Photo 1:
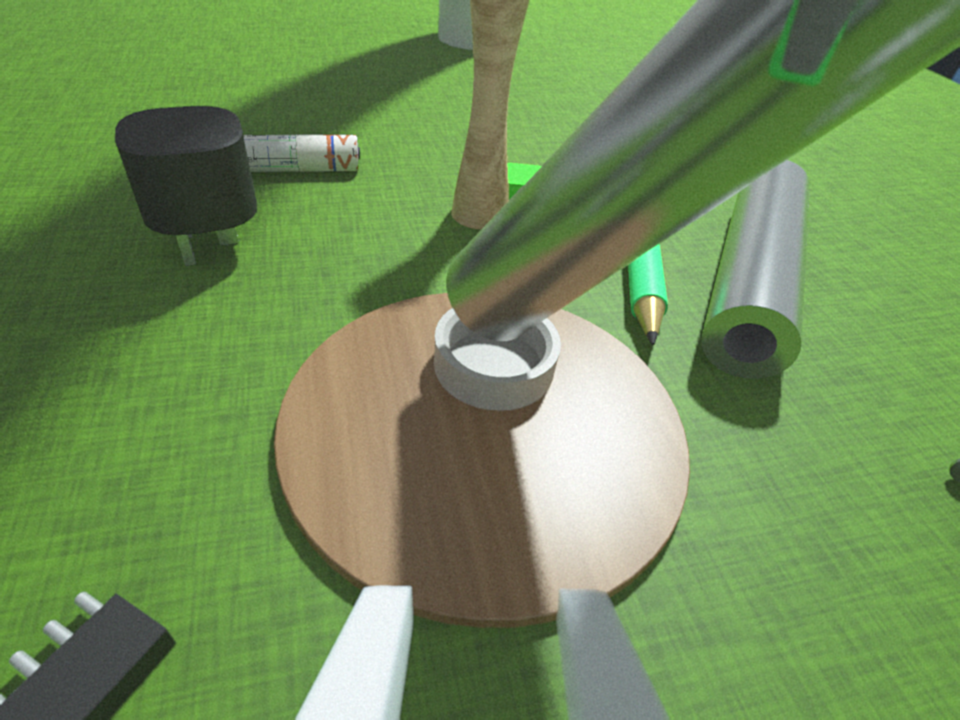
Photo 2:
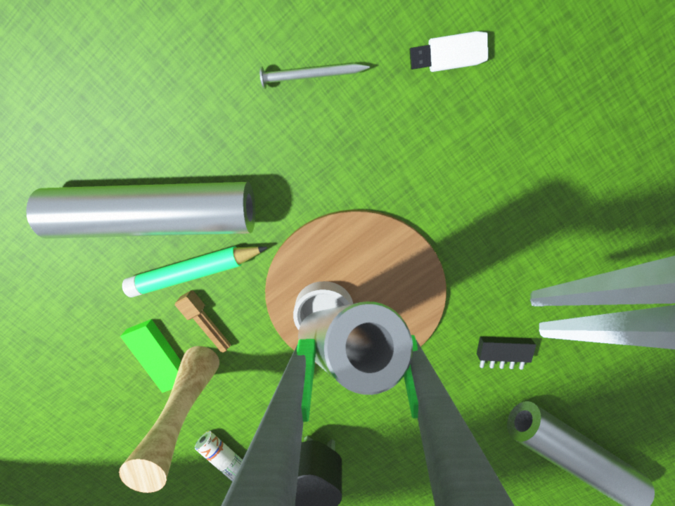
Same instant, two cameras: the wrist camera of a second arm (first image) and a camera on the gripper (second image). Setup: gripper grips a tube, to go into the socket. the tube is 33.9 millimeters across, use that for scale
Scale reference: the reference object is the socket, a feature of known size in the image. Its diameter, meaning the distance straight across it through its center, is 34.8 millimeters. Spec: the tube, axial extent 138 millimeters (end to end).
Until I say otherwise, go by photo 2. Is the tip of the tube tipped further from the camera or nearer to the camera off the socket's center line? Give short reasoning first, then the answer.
Tip at (322, 335)
50 mm back along its center line: (333, 338)
If it were straight, that would be at (318, 383)
The difference has a component of 38.0 px nearer to the camera
At about 1.41 px/mm, that's 38.0 / 1.41 = 27.0 mm
Its tail end leans asin(27.0 / 50) = 33° that way, so its tip points further from the camera
Answer: Further

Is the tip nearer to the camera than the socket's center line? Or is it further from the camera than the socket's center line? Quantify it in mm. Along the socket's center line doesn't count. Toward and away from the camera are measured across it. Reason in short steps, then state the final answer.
Photo 2: tip at (322, 335), socket at (323, 316)
Photo 1: tip at (492, 293), socket at (498, 337)
Let g be the gap along the axis, d the offset away from photo 2's camera, and s the offset to the right in photo 2
s ≈ 0.4 mm
In photo 2 it looks 12.7 mm out along the axis: 0.52 g + 0.85 d = 12.7
In photo 1 it looks 14.2 mm out along the axis: 0.75 g + 0.27 d - 0.6 s = 14.2
Solving: g = 17.8 mm, d = 4.1 mm
Answer: Further, 4.1 mm
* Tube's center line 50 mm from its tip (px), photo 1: (584, 216)
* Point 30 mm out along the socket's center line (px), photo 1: (507, 266)
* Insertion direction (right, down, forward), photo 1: [-0.08, 0.72, 0.69]
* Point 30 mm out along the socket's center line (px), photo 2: (321, 340)
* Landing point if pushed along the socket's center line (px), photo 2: (323, 321)
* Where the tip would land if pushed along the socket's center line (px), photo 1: (487, 333)

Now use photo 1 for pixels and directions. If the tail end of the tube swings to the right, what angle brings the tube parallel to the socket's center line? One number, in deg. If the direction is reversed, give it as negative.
-26

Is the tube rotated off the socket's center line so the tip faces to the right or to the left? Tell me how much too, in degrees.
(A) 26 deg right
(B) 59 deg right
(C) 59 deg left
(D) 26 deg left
D
